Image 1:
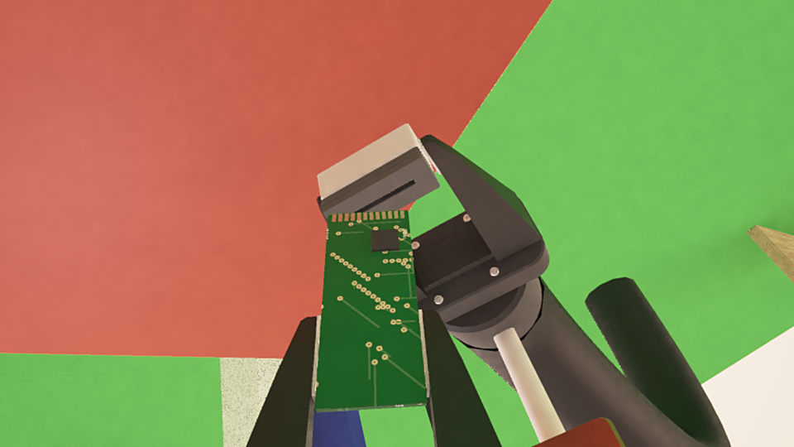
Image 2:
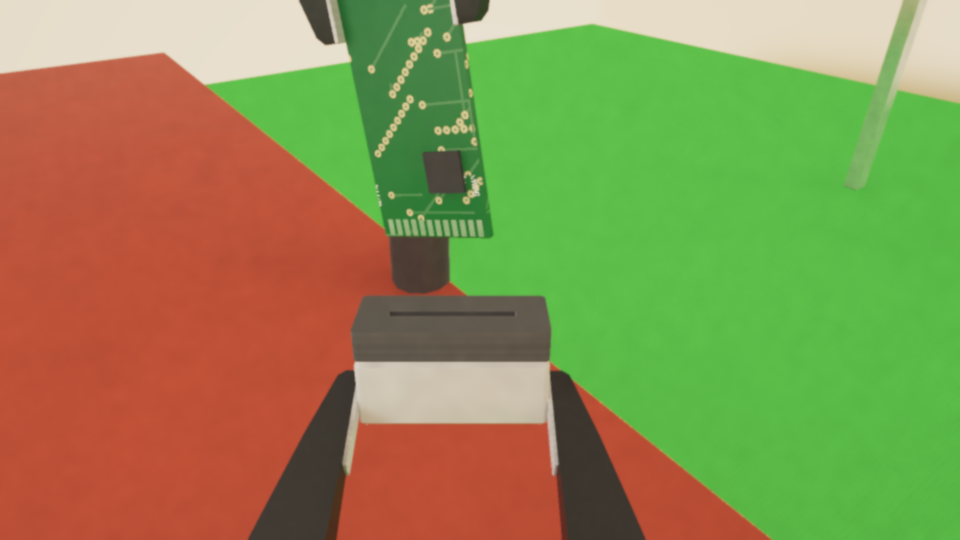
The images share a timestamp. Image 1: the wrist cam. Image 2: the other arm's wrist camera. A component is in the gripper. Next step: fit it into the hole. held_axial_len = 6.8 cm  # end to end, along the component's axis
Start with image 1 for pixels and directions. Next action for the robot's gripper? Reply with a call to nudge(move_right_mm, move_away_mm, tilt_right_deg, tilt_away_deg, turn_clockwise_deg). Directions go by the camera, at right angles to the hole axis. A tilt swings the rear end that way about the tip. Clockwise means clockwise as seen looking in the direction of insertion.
nudge(5.8, 7.7, 9, 1, -26)
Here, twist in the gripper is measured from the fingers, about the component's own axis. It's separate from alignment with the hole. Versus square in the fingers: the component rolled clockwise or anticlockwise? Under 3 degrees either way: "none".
none
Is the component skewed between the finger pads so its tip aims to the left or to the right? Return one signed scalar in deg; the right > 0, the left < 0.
0
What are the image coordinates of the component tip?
(368, 213)
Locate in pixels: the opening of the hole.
(382, 199)
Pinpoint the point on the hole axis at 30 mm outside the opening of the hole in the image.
(400, 259)
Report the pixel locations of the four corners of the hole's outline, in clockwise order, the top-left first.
(349, 215), (413, 179), (415, 183), (352, 219)
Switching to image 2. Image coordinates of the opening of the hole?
(452, 313)
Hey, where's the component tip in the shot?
(437, 236)
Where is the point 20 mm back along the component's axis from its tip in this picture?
(421, 143)
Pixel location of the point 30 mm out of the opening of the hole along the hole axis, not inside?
(449, 175)
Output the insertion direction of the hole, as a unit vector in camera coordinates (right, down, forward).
[0.00, 0.91, 0.42]
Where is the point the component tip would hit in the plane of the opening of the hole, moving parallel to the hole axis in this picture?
(439, 293)
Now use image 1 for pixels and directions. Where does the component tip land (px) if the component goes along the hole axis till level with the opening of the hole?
(361, 187)
